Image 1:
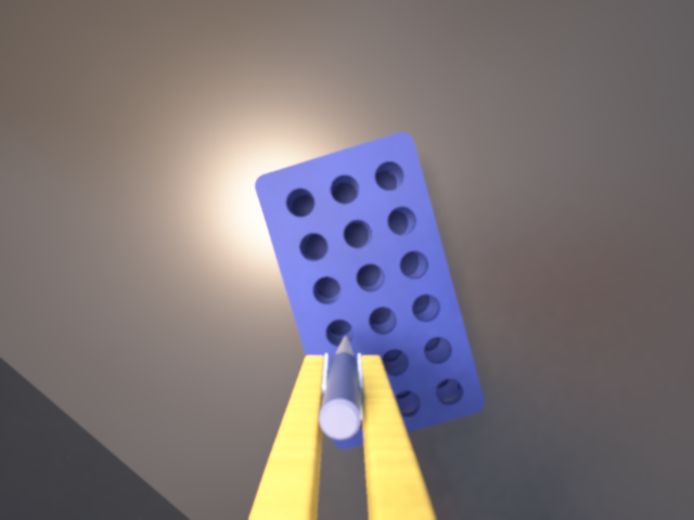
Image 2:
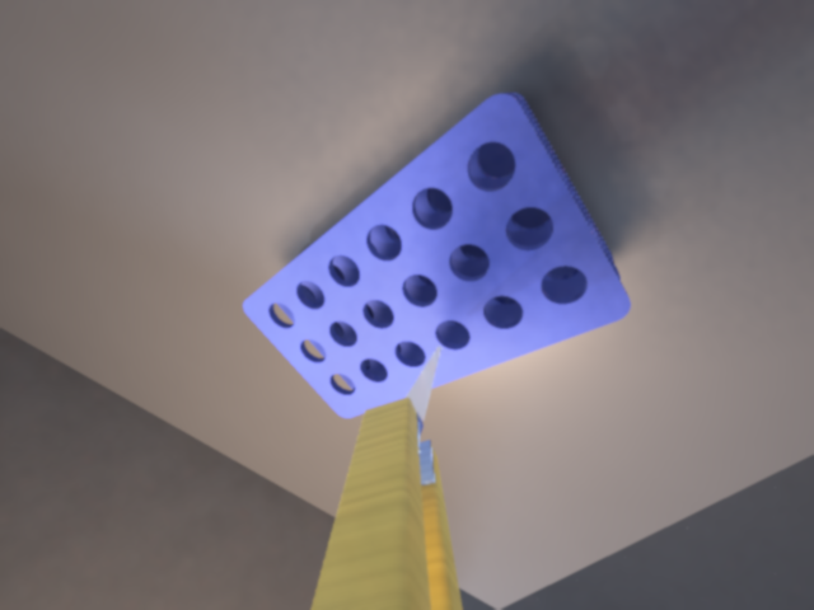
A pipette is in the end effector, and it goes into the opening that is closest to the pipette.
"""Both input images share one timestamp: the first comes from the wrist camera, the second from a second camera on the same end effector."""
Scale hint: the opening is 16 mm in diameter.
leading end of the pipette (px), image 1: (345, 338)
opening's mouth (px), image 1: (339, 333)
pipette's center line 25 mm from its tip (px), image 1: (344, 353)
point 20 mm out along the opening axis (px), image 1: (339, 344)
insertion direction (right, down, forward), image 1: [0.00, -0.07, 1.00]
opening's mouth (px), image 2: (452, 335)
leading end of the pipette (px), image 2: (439, 347)
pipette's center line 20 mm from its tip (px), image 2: (425, 380)
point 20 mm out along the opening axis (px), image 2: (442, 362)
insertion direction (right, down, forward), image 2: [0.32, -0.50, 0.80]
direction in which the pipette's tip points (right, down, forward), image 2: [0.34, -0.53, 0.78]
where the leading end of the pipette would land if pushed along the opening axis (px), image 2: (446, 329)
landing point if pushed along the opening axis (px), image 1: (345, 330)
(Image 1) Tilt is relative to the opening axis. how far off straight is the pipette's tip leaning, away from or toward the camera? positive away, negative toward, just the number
+2°
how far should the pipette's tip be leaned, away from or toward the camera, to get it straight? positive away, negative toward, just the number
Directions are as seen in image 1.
-2°
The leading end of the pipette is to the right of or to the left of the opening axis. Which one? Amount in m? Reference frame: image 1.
right, 0.003 m
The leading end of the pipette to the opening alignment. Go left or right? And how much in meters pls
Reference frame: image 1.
left, 0.003 m
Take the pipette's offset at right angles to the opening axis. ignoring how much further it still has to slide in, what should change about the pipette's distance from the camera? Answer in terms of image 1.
make it farther
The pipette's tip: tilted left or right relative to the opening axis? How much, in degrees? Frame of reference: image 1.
right, 1°
